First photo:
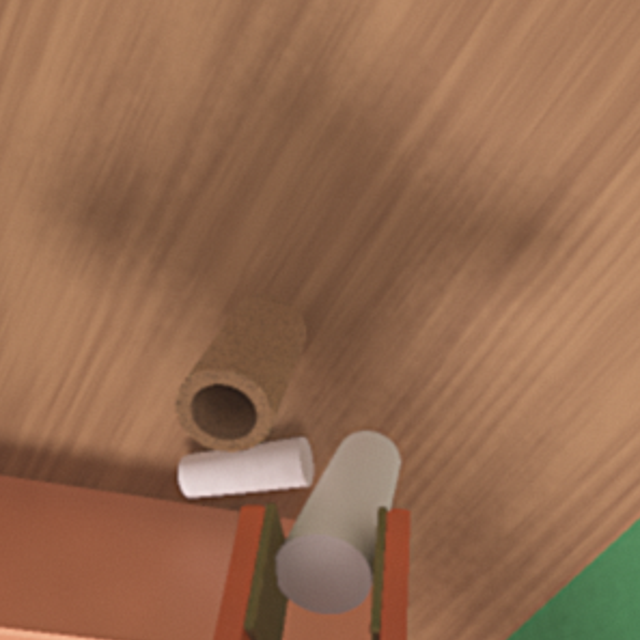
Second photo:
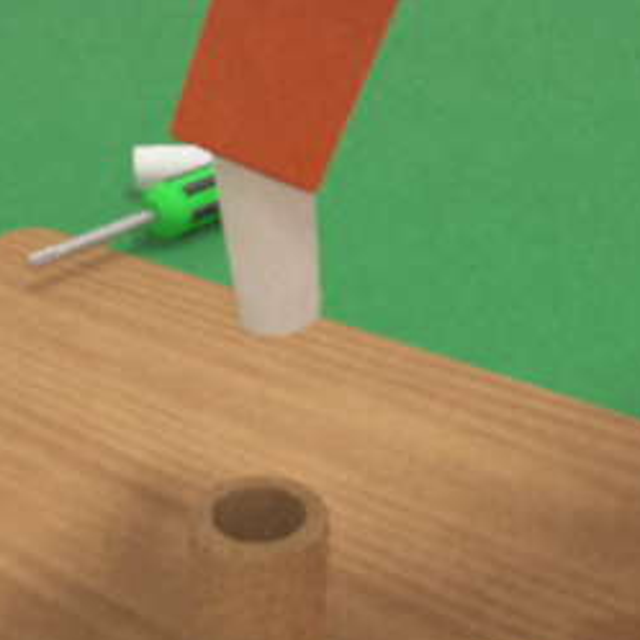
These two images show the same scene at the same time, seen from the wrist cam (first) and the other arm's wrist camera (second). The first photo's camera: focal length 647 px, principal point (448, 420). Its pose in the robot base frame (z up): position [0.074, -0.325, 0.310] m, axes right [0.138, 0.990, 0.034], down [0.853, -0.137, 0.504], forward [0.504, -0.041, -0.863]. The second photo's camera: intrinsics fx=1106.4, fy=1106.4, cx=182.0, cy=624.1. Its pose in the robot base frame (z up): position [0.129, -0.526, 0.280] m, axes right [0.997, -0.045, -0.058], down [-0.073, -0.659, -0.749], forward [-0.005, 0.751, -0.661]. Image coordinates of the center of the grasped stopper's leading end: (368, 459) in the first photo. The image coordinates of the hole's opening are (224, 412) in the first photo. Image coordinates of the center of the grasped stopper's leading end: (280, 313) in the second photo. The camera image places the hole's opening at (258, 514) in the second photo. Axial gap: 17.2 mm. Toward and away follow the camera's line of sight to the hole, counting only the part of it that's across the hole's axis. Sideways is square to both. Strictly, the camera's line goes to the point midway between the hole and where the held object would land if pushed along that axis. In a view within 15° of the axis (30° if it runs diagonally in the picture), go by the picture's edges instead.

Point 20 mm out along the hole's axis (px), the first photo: (198, 460)
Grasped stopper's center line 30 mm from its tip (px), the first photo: (336, 541)
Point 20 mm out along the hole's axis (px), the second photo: (256, 403)
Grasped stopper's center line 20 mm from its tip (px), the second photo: (267, 203)
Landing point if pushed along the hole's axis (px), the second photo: (280, 401)
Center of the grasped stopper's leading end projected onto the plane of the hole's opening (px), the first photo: (374, 419)
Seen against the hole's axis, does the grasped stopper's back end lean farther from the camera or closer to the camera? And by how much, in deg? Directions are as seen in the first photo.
Closer, 3°
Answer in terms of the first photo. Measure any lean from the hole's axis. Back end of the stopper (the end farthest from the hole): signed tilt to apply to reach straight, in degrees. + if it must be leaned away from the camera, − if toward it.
3°
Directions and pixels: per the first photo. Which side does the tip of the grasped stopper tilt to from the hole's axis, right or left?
Right
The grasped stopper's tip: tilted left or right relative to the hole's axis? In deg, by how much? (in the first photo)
Right, 8°
